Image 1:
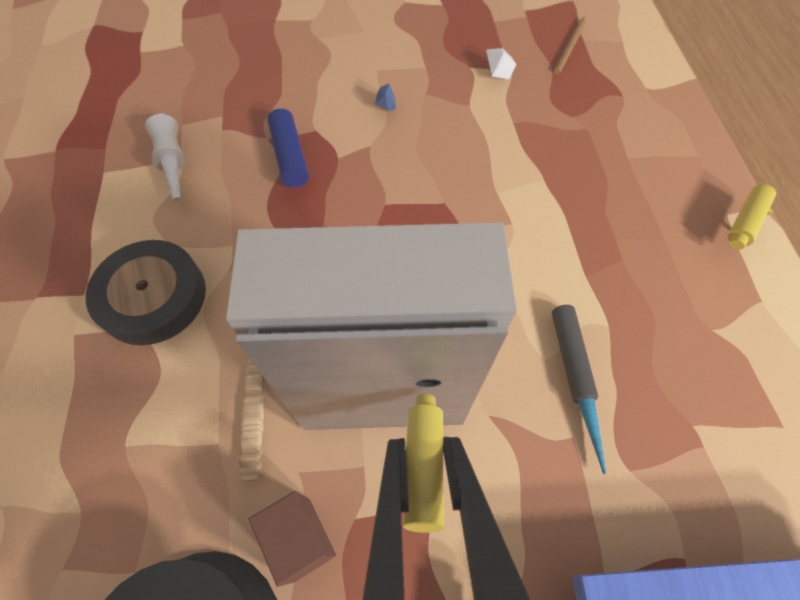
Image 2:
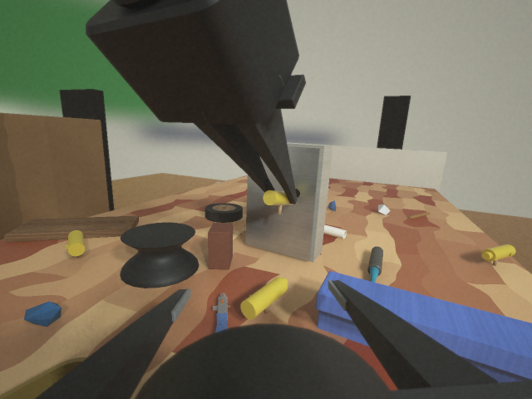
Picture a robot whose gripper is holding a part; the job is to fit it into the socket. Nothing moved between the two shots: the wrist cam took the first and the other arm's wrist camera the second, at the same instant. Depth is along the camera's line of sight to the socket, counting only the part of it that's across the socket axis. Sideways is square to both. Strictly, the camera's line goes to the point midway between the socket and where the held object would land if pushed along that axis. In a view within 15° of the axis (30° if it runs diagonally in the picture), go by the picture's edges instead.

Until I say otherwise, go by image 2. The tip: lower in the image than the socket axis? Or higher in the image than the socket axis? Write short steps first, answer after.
Tip at [292, 198], socket at [295, 193]
Gap along the axis ≈ 4.3 mm
Pushed straight in, it lands at [294, 197]
Its miss has a component of 3.4 px toward the bottom of the picture
Scale that way ≈ 0.99 px/mm
Offset = 3.4 / 0.99 = 3.4 mm
Final answer: Lower

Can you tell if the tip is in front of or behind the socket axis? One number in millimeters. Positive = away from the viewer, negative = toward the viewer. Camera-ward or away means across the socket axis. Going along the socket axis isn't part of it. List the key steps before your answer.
Image 2: tip at [292, 198], socket at [295, 193]
Image 1: tip at [425, 398], socket at [428, 383]
Let g be the gap along the axis, d the offset away from image 2's camera, and s the offset downward in image 2
s ≈ 3.4 mm
In image 2 it looks 4.8 mm out along the axis: 0.41 g + 0.91 d - 0.01 s = 4.8
In image 1 it looks 5.5 mm out along the axis: 0.95 g + 0.14 d + 0.26 s = 5.5
Solving: g = 4.4 mm, d = 3.3 mm
Final answer: 3.3

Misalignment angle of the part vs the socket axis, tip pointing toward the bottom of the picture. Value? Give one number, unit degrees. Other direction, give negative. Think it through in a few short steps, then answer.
Tip at [292, 198]
30 mm back along its center line: [278, 198]
If it were straight, that would be at [279, 204]
The difference has a component of 6.6 px toward the top of the picture
At about 1.11 px/mm, that's 6.6 / 1.11 = 5.9 mm
Its rear end leans asin(5.9 / 30) = 11° that way, so its tip points toward the bottom of the picture
Final answer: 11
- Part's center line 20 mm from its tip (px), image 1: [424, 450]
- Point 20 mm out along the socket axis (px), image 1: [431, 438]
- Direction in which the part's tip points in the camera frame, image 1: [0.04, -0.79, 0.61]
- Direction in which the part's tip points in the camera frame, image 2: [0.52, 0.01, 0.85]
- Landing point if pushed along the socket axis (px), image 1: [424, 387]

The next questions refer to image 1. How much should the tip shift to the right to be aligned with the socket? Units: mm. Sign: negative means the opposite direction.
1.5

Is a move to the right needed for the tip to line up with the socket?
Yes
